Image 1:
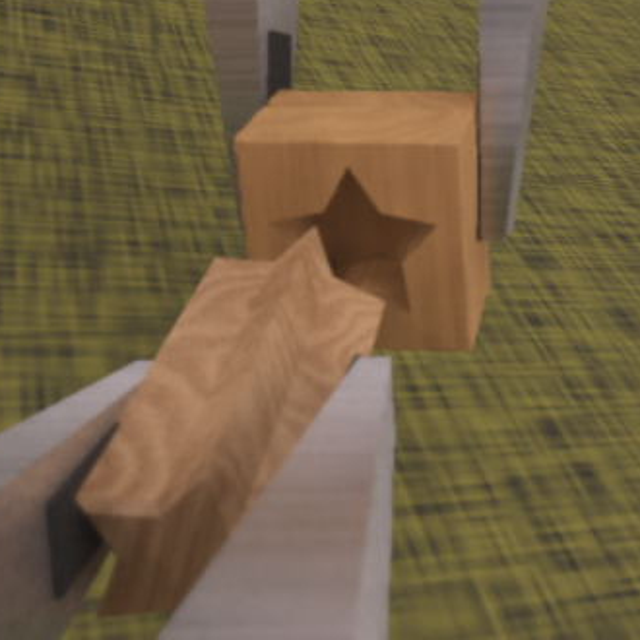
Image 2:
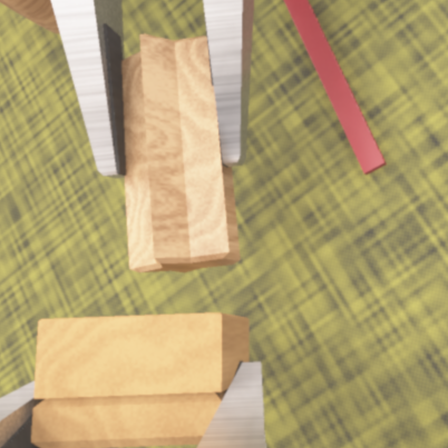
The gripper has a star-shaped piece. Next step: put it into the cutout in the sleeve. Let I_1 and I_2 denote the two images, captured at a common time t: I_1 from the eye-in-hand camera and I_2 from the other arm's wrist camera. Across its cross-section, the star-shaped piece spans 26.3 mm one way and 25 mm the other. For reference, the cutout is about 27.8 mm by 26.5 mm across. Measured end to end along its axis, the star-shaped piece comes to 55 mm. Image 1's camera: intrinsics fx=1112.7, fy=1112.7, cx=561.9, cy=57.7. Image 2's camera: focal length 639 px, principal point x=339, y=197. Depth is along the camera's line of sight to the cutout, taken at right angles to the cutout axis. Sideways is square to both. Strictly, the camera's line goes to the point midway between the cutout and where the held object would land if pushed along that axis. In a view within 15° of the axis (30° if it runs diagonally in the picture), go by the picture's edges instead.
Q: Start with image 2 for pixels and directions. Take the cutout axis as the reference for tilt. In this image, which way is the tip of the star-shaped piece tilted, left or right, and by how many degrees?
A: Right, 5 degrees
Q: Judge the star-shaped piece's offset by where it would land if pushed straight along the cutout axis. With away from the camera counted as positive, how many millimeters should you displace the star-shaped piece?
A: -1.0 mm
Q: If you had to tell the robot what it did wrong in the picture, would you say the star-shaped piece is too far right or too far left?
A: I'd say it's too far right.
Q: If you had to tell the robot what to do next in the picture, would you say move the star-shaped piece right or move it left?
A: I'd say move it left.
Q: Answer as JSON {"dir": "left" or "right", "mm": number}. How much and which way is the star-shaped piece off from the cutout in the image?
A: {"dir": "right", "mm": 6.8}
